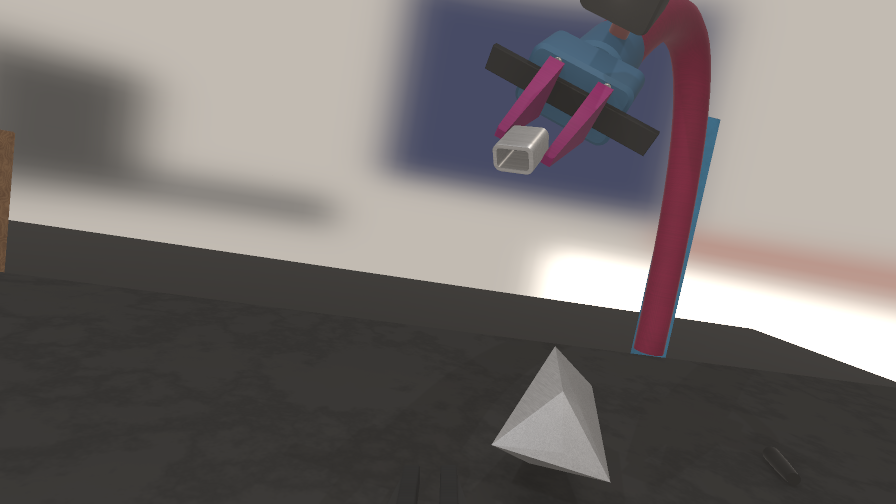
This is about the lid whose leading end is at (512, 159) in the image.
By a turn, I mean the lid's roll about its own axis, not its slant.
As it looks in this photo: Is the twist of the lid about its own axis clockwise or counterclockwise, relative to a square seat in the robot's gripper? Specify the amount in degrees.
25° counterclockwise
